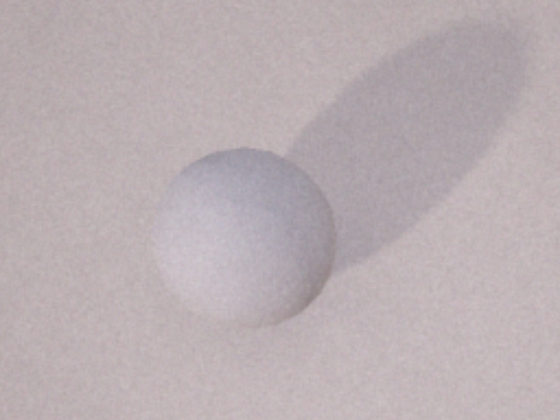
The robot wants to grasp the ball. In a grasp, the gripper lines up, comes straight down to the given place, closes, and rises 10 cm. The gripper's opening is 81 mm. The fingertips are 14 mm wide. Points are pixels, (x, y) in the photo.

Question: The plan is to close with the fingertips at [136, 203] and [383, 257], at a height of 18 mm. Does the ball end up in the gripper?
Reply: Yes
